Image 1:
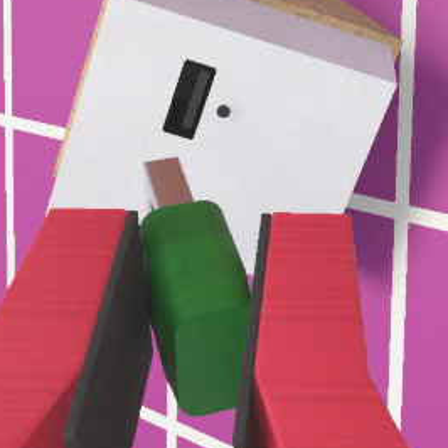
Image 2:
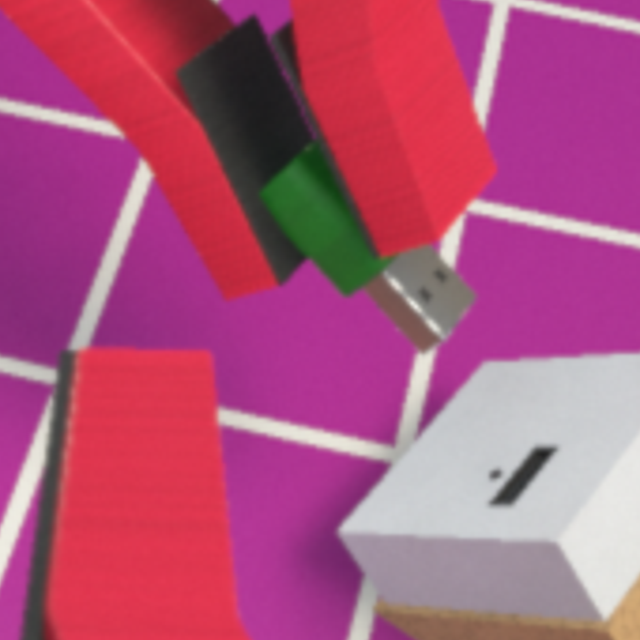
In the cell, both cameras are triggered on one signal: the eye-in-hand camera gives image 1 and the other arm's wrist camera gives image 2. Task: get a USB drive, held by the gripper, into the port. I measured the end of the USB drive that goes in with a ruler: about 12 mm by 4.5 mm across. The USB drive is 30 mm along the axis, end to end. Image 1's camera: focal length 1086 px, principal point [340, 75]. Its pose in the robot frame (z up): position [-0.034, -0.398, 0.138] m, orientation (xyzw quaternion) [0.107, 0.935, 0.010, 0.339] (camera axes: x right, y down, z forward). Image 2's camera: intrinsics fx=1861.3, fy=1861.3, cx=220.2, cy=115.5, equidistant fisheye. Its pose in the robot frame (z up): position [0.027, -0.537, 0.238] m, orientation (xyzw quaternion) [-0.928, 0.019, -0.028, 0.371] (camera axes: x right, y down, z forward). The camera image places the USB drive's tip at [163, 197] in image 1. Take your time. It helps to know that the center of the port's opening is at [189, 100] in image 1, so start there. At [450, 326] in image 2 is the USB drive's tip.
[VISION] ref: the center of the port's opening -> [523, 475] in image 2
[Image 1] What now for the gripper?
Tilt the USB drive's back end 19° left and 2° towards the camera, pivoting on its tip. Turn it 19° clockwise, as seen from its back end. Move the USB drive 2 mm towards the camera. Then push it straight in.
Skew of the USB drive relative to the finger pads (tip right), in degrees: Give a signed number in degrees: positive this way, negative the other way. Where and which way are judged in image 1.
-20
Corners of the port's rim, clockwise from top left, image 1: [185, 58], [217, 68], [192, 140], [161, 131]
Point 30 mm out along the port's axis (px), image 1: [163, 208]
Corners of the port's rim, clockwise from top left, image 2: [535, 446], [560, 445], [511, 506], [486, 506]
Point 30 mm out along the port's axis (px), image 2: [416, 299]
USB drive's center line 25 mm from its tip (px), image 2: [321, 183]
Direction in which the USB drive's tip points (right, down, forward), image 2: [0.67, 0.74, -0.03]
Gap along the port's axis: 24 mm
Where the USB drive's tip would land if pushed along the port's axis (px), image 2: [534, 464]
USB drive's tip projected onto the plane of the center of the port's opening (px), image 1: [183, 113]
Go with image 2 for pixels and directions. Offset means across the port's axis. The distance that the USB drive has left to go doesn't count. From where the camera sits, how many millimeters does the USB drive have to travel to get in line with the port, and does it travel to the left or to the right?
2 mm, to the left
